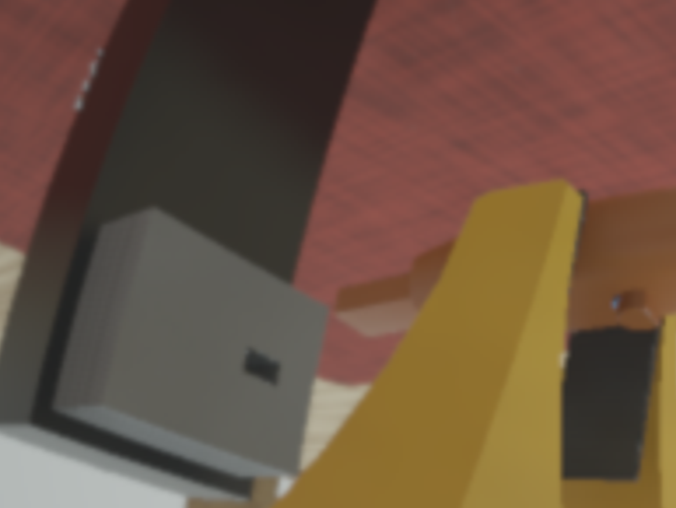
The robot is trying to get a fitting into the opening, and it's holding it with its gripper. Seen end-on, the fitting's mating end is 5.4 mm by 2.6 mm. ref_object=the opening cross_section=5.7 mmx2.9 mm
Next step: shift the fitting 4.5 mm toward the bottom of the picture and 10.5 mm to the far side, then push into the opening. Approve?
Not yet. Tilt the fitting's rear end 3° toward the bottom of the picture and 7° to the near side, pivoting on its tip. Turn it 2° counterclockwise, as seen from its rear end. Then make that move, and push it straight in.
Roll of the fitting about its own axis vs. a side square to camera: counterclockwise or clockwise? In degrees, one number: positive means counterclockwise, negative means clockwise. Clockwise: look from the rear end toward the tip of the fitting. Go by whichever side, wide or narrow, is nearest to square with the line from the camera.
-31
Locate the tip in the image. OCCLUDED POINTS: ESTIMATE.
(352, 313)
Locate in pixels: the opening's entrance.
(262, 366)
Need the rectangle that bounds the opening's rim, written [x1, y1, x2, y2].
[242, 347, 281, 385]
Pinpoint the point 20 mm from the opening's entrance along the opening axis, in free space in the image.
(375, 355)
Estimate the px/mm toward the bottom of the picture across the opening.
8.4
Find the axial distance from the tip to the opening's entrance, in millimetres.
27.7
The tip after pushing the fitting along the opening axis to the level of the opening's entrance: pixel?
(190, 336)
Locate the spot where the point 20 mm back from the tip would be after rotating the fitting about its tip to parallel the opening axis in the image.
(520, 291)
